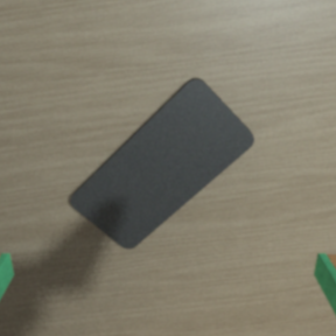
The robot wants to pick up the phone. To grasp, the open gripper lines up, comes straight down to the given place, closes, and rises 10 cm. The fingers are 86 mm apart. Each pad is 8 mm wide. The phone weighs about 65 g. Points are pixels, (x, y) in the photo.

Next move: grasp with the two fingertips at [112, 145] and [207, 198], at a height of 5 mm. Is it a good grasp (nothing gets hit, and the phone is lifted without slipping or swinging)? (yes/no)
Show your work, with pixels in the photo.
Way in: clear.
The fingers overlap it by 4 mm from their tips.
Width at the pads: 71 mm
Once gripped, the pads press on it about 15° from head-on.
Weight: about 65 g
Center of mass: [159, 170], 1 mm horizontally from the middle of where it's gripped
The pads can hold that.
Answer: yes
